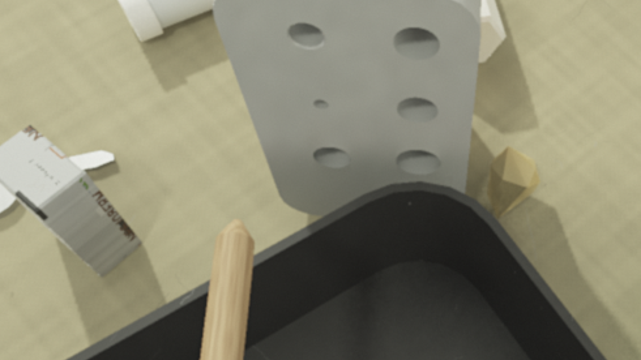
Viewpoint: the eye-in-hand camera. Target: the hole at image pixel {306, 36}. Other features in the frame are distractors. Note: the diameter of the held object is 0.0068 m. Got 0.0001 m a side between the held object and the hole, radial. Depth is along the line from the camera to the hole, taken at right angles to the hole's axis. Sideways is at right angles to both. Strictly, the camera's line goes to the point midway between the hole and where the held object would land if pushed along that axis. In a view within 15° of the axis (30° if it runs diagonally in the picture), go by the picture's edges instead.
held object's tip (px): (237,221)
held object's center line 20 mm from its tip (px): (226,322)
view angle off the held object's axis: 62.8 degrees
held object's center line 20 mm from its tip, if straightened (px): (222,322)
